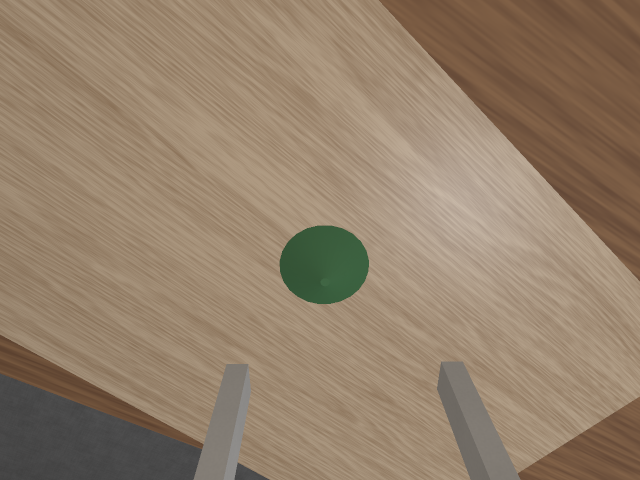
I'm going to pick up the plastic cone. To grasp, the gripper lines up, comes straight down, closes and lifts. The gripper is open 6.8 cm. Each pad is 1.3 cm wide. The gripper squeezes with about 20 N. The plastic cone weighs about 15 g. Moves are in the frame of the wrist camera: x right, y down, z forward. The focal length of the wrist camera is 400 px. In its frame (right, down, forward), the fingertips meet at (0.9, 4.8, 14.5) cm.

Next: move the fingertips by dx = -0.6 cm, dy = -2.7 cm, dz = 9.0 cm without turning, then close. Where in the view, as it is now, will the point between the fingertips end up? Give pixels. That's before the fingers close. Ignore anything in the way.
(325, 276)

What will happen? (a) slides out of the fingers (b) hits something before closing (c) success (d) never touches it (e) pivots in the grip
a

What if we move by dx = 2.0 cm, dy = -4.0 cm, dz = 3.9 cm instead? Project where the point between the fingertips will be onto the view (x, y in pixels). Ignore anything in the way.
(383, 259)

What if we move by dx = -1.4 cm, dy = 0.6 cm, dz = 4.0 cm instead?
(307, 357)

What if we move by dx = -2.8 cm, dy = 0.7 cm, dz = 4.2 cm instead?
(279, 357)

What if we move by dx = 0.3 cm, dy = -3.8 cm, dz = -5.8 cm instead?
(375, 288)
